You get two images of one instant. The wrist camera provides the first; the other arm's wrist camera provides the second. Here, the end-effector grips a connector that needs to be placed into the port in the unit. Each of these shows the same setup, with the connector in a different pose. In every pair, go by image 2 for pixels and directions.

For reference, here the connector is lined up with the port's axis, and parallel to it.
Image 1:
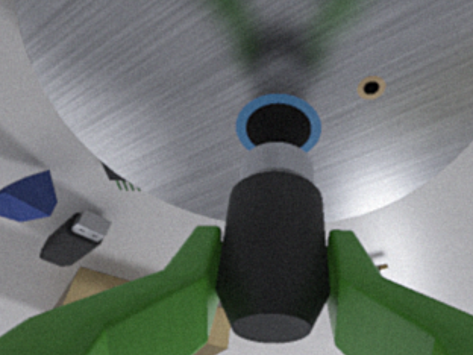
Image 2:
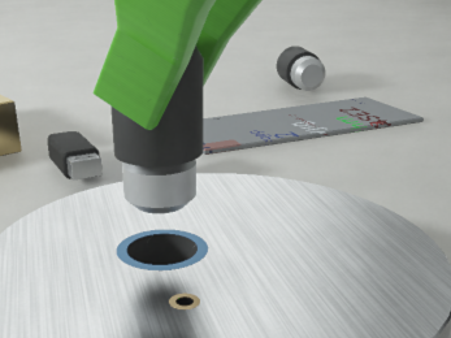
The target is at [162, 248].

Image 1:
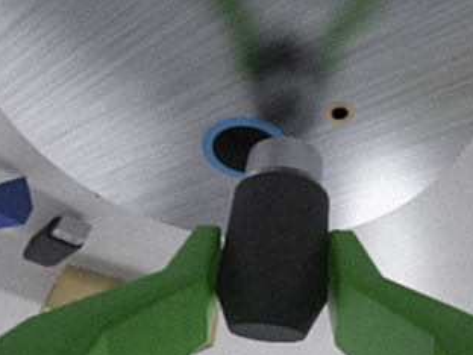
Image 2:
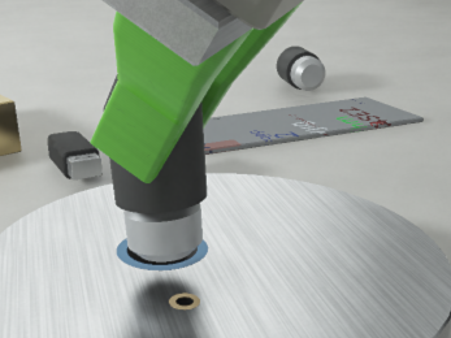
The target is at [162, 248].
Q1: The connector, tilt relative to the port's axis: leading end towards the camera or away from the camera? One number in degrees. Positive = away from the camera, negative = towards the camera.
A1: -4

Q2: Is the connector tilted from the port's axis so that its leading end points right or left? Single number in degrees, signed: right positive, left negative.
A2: +3

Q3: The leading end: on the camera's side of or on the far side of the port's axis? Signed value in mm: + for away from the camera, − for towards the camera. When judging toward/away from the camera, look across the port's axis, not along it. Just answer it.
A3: -13

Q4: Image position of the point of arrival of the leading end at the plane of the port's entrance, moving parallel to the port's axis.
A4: [166, 270]
